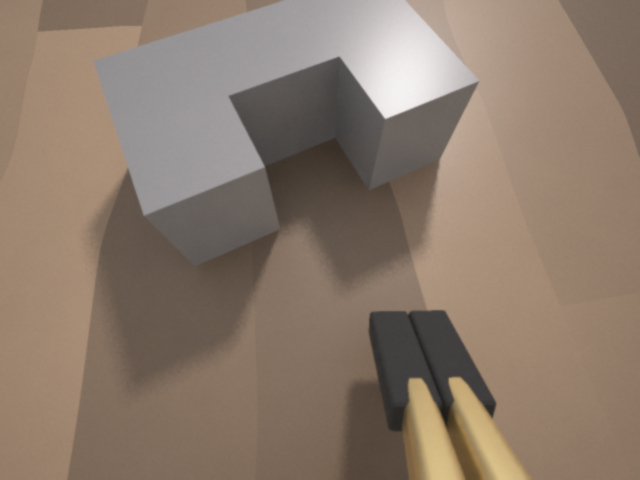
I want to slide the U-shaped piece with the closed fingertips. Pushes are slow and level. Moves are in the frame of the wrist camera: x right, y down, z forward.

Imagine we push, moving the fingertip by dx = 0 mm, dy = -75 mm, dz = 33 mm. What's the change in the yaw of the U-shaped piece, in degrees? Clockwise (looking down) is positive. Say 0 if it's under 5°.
-39

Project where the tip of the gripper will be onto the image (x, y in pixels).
[383, 70]

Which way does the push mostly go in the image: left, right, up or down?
up

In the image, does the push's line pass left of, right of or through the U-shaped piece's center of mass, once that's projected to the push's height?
Right of it

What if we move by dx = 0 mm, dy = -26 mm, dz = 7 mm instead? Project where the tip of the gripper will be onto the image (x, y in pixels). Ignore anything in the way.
[400, 214]

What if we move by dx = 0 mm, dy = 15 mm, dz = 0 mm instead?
[406, 387]

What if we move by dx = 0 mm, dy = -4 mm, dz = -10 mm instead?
[417, 312]

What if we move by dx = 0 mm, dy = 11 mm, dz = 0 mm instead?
[407, 367]

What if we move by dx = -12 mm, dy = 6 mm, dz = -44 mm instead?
[393, 463]
